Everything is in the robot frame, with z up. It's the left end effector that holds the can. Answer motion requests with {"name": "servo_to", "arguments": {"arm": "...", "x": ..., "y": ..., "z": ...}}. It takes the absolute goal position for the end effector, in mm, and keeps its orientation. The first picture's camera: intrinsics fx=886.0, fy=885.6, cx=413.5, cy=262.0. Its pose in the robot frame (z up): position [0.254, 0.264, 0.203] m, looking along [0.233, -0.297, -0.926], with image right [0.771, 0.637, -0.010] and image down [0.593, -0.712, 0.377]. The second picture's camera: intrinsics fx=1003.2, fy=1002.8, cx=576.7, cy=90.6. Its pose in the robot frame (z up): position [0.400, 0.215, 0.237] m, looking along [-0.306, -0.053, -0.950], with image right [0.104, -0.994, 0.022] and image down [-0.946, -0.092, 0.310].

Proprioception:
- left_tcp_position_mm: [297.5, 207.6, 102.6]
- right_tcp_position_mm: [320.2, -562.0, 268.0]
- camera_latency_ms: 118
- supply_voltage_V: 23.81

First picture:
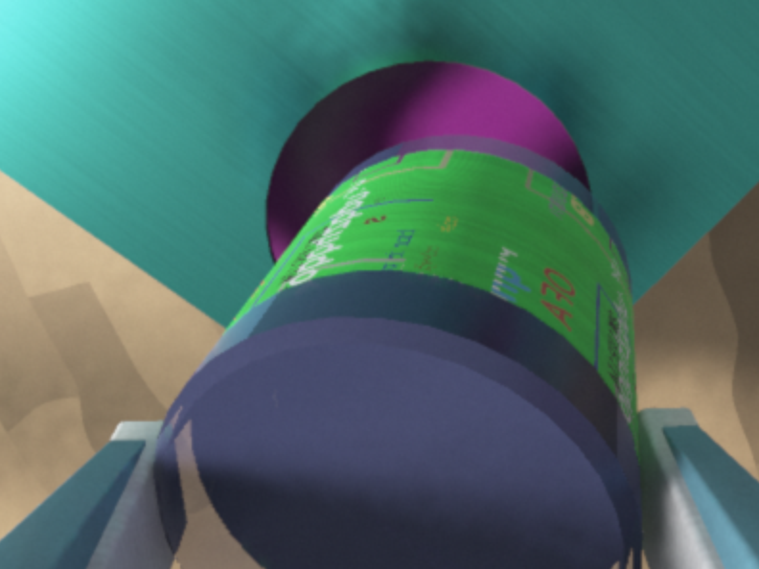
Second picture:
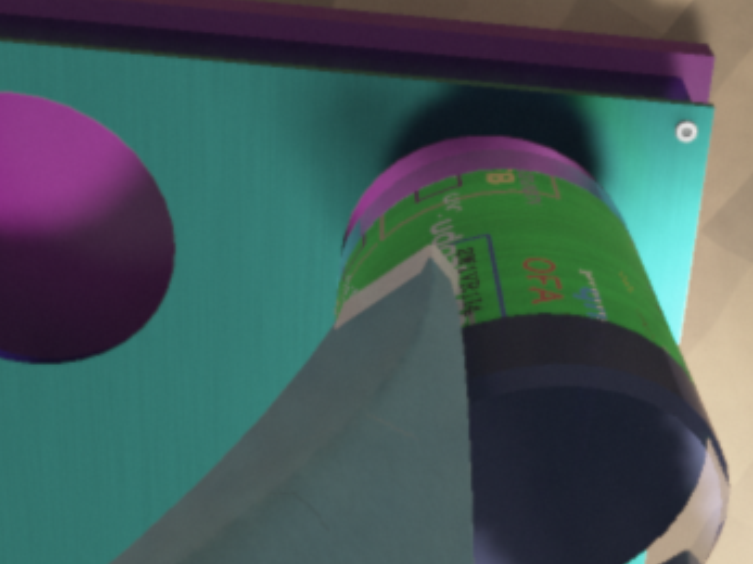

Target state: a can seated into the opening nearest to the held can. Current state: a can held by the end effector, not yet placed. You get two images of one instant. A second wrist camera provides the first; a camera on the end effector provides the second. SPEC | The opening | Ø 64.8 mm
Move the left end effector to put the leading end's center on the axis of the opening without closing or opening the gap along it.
{"name": "servo_to", "arguments": {"arm": "left", "x": 288.8, "y": 208.1, "z": 102.6}}
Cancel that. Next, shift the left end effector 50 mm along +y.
{"name": "servo_to", "arguments": {"arm": "left", "x": 297.5, "y": 257.6, "z": 102.6}}
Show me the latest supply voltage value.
23.81 V
